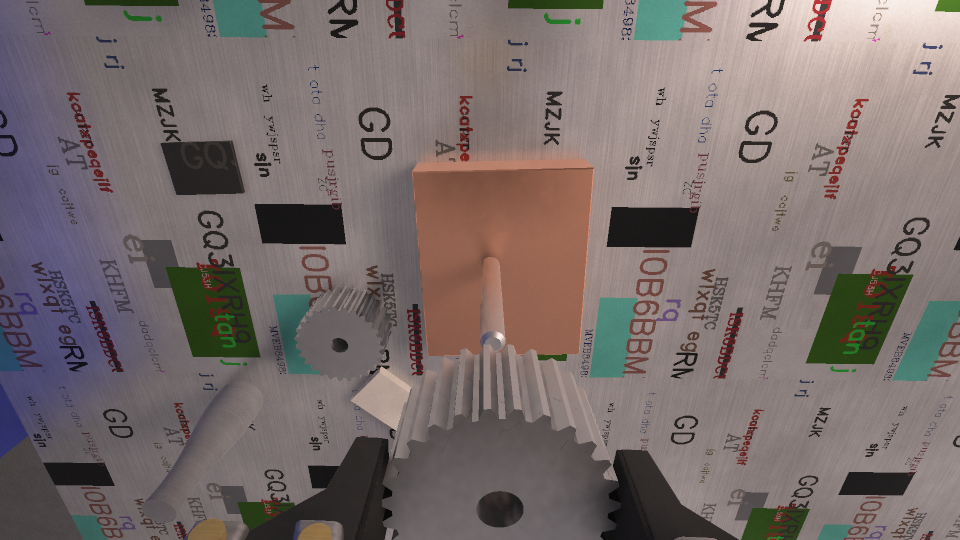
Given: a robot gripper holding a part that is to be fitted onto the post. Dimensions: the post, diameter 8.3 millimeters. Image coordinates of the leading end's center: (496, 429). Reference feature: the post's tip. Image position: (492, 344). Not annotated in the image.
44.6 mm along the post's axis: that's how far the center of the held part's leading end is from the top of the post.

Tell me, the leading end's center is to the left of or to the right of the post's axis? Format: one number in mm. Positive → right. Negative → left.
0.3
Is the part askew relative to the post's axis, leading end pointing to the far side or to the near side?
far side
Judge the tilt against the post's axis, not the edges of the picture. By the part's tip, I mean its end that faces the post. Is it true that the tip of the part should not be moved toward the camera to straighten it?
No
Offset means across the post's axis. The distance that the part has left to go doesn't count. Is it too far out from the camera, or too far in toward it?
Too far in toward the camera, 6.9 mm.
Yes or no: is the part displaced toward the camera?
Yes
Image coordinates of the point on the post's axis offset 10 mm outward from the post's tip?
(493, 362)
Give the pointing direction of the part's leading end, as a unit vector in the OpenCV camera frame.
[0.01, -0.33, 0.94]
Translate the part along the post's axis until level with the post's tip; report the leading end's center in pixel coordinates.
(493, 326)
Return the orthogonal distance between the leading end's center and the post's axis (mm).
6.9 mm
